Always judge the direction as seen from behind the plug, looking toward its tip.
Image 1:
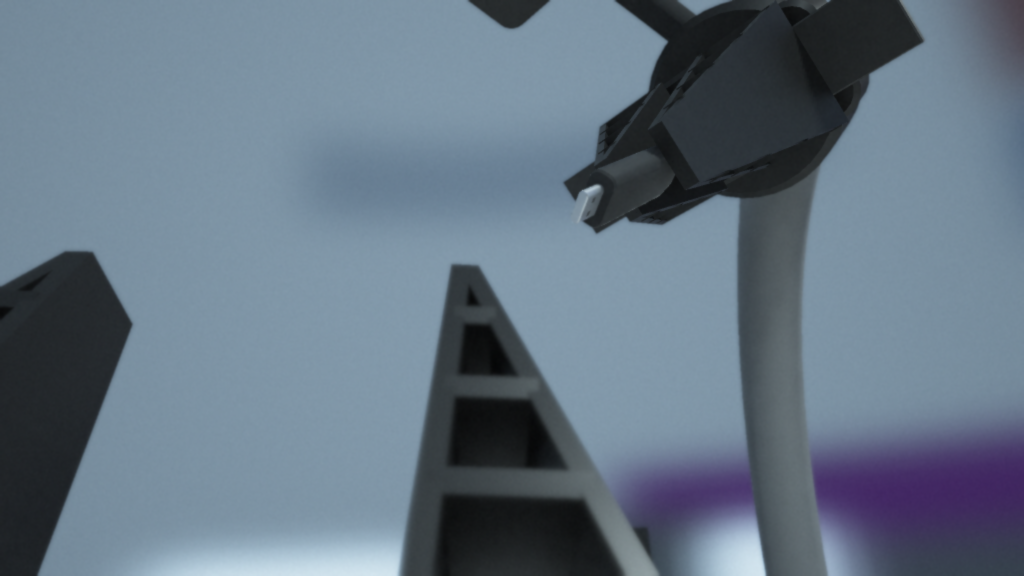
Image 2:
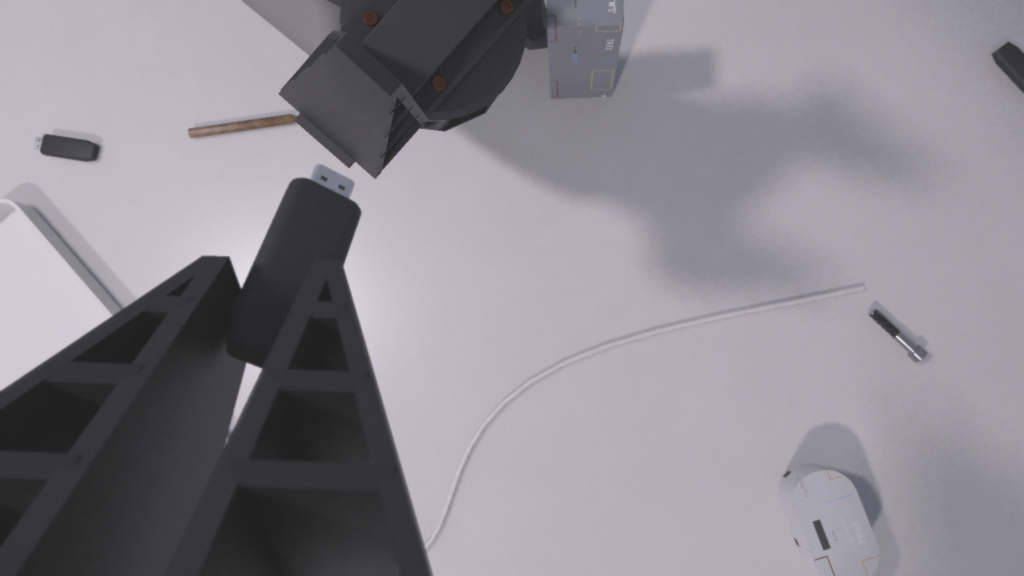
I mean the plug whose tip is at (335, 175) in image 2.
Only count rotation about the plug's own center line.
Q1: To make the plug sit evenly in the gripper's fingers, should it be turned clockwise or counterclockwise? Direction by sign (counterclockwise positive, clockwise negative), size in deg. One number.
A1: 32
